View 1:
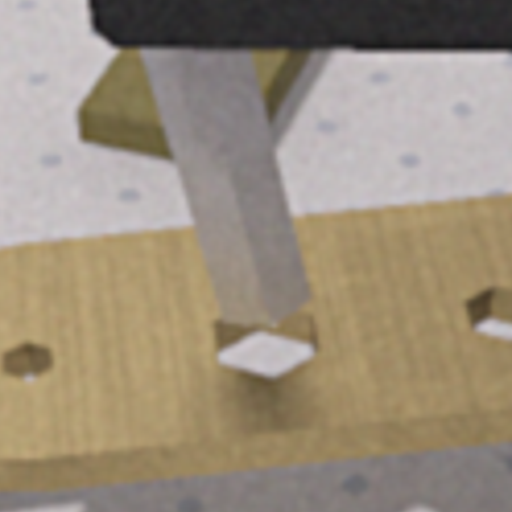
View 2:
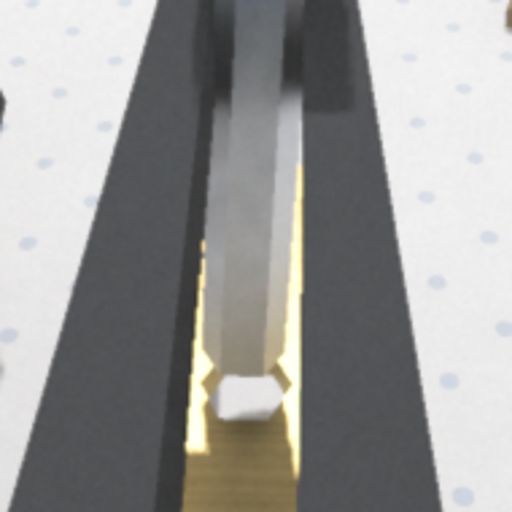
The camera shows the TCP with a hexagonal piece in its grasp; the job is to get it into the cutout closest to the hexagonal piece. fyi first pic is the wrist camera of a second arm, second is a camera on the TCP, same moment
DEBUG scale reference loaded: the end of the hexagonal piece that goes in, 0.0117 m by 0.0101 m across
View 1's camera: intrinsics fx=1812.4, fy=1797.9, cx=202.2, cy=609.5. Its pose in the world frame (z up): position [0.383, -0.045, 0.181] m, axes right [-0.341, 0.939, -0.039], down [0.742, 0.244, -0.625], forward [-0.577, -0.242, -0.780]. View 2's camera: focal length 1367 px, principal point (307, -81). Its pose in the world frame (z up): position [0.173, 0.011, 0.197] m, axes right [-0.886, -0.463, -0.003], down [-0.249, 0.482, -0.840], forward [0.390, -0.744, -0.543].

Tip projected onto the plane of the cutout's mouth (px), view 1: (265, 338)
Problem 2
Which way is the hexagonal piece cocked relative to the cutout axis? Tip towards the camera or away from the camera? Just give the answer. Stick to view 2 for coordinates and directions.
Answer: Towards
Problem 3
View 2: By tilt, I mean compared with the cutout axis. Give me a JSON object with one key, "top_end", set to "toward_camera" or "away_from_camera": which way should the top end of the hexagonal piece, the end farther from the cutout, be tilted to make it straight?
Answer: {"top_end": "toward_camera"}
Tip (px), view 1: (265, 298)
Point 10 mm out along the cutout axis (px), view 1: (265, 268)
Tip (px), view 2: (242, 354)
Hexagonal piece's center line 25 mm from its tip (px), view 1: (213, 110)
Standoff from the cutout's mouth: 6 mm
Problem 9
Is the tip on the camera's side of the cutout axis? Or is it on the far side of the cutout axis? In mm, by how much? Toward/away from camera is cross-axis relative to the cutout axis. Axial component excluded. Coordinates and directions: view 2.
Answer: 0 mm
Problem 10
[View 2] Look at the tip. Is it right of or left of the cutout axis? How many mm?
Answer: 0 mm
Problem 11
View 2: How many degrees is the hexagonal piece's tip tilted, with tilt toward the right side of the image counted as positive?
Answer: -4°
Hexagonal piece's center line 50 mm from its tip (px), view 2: (260, 27)
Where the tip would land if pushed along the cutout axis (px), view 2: (244, 383)
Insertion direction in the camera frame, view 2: [0.00, 0.84, 0.54]
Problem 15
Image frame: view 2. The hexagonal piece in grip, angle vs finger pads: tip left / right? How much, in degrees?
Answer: Left, 4 degrees
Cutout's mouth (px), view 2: (246, 383)
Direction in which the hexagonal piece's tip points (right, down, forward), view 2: [-0.06, 0.93, 0.37]
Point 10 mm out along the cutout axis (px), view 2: (244, 335)
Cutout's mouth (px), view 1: (266, 336)
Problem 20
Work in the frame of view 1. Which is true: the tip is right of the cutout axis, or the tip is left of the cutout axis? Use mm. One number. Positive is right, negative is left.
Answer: 0
